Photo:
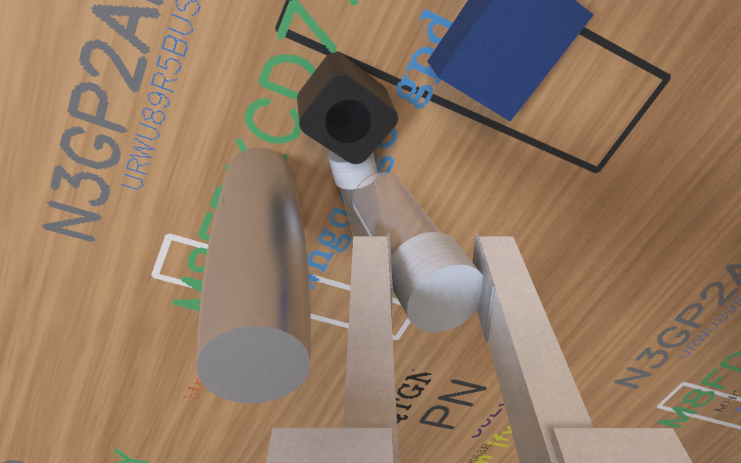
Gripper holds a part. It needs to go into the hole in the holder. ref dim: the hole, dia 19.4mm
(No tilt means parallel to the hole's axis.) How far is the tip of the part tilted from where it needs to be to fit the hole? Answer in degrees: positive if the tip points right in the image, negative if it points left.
-10°
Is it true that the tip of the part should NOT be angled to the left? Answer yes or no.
yes
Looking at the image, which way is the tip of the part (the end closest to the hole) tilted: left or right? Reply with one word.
left
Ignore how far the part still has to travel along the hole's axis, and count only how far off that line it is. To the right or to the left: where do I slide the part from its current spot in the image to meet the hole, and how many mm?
To the left, 3 mm
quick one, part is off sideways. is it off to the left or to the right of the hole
to the right
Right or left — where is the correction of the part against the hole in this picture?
Left
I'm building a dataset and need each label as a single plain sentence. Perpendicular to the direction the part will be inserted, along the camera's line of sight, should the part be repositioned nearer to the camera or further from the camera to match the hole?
It should be repositioned further from the camera.
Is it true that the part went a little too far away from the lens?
No
